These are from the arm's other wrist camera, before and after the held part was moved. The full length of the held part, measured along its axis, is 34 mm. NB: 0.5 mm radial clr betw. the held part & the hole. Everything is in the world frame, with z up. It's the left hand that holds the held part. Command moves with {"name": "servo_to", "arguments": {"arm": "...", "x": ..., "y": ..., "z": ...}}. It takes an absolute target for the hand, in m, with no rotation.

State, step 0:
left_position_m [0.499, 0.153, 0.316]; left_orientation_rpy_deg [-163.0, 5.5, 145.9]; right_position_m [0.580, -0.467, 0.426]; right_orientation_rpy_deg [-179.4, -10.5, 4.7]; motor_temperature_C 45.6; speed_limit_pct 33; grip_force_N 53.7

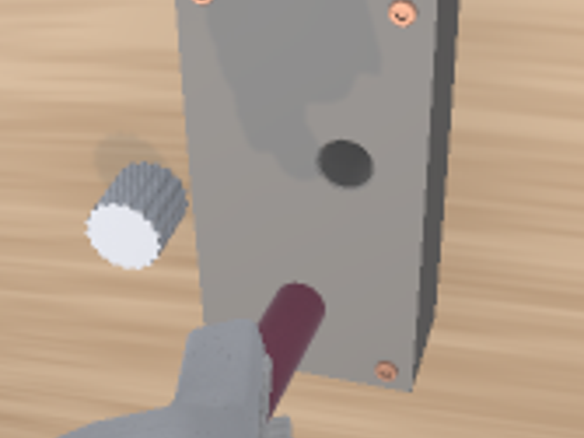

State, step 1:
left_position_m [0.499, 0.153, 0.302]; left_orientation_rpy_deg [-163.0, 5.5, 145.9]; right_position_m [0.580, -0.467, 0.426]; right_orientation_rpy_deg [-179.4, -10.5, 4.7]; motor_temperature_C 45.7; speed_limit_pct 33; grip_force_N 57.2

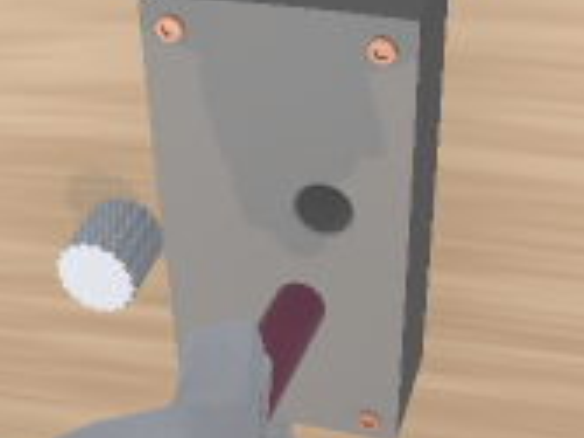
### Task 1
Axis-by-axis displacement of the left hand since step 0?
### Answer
[0.000, 0.000, -0.014]

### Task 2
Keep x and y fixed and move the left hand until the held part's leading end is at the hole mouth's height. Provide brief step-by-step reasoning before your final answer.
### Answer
Now at [0.499, 0.153, 0.302]
Move by [0.000, 0.000, -0.011]
x: 0.499 + 0.000 = 0.499
y: 0.153 + 0.000 = 0.153
z: 0.302 - 0.011 = 0.291
=> {"name": "servo_to", "arguments": {"arm": "left", "x": 0.499, "y": 0.153, "z": 0.291}}
